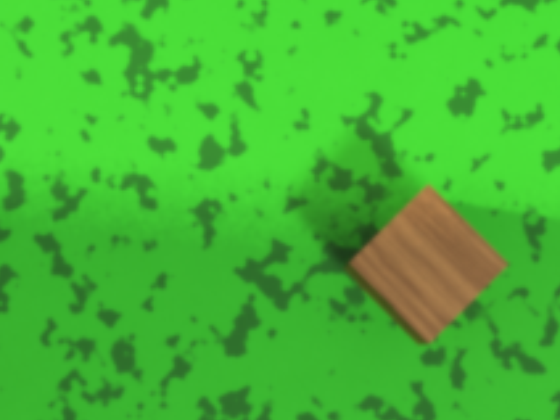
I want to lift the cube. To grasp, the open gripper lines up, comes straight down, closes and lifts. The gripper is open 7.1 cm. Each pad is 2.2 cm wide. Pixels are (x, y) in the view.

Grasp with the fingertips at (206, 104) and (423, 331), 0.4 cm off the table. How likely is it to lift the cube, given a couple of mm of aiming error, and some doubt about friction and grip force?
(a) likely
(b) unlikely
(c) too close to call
c
